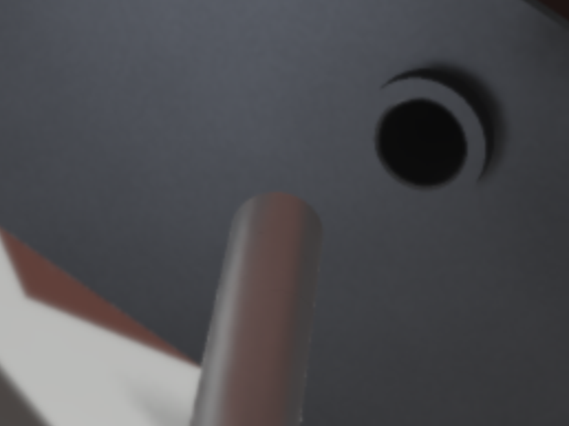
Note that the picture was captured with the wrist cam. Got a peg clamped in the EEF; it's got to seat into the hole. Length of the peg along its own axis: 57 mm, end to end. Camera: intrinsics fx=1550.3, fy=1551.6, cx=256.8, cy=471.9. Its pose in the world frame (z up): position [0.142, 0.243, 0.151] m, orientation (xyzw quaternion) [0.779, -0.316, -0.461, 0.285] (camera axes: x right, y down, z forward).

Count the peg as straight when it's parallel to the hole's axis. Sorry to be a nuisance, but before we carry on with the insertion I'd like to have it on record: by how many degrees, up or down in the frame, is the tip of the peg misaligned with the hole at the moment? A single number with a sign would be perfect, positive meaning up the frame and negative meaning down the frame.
+5.5°
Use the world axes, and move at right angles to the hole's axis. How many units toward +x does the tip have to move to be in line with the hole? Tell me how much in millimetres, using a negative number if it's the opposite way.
-0.3
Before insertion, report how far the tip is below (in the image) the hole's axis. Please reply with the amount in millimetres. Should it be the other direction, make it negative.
-2.8
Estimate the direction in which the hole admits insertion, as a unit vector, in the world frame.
[-0.40, -0.09, -0.91]
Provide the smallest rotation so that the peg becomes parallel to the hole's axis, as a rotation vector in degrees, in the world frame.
[-16, -7, 8]
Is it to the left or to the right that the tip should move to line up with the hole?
right
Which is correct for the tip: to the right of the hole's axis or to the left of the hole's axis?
left
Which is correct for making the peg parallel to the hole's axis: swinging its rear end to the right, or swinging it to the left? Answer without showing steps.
left
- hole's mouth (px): [420, 144]
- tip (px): [277, 232]
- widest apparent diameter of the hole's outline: 92 px
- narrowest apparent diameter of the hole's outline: 82 px
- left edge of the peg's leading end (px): [231, 232]
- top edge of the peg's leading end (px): [277, 192]
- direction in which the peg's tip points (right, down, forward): [0.10, -0.65, 0.76]
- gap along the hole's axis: 29.4 mm
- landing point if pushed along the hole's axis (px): [394, 113]
